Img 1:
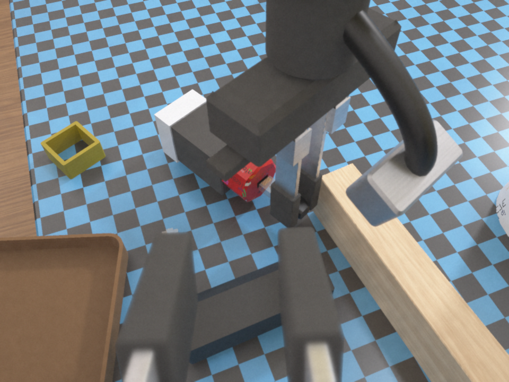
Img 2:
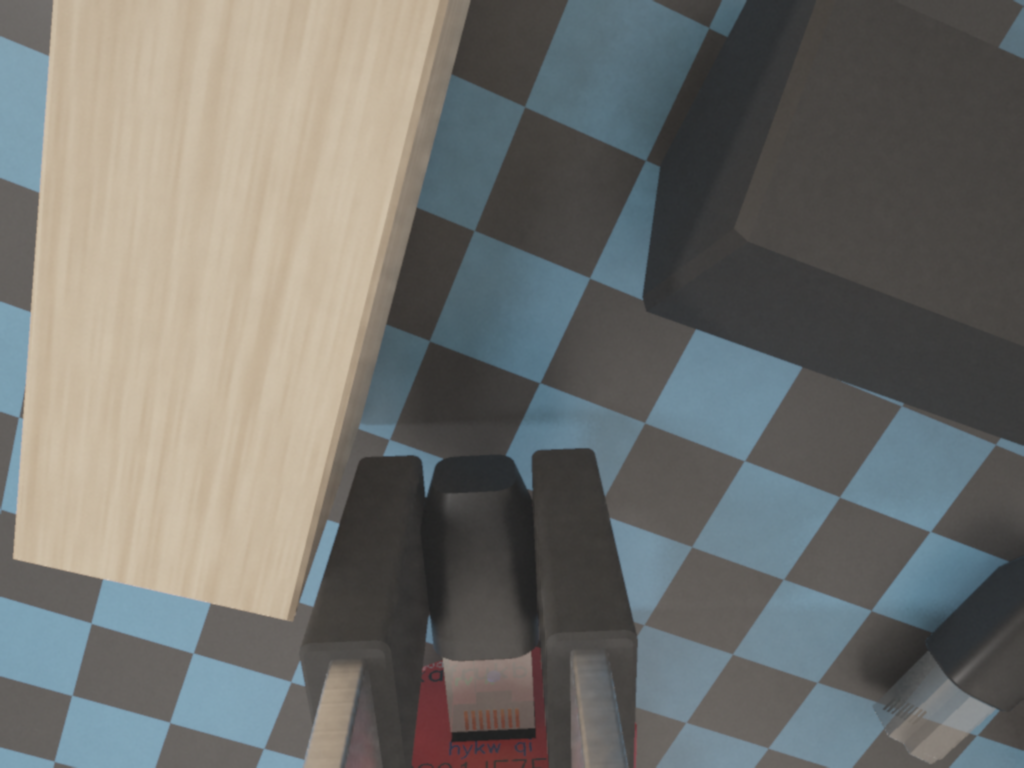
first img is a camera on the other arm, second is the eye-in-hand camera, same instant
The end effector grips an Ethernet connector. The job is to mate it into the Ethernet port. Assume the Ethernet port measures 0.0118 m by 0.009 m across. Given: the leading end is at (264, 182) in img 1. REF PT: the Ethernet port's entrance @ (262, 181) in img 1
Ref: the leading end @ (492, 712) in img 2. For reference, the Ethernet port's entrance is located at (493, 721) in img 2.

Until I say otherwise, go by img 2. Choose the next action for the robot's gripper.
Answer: It's lined up and straight, so slide it straight in.
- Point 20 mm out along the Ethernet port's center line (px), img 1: (282, 196)
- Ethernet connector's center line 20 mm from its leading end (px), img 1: (284, 197)
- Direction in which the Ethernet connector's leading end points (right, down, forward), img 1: [-0.73, -0.55, 0.41]
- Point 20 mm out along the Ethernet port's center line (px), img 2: (485, 609)
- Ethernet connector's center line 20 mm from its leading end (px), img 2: (484, 599)
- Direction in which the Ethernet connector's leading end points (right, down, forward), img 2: [0.05, 0.91, 0.41]
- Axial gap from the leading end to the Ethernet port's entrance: 0.16 cm
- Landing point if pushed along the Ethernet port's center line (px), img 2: (493, 721)
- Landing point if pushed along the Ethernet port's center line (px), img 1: (262, 181)
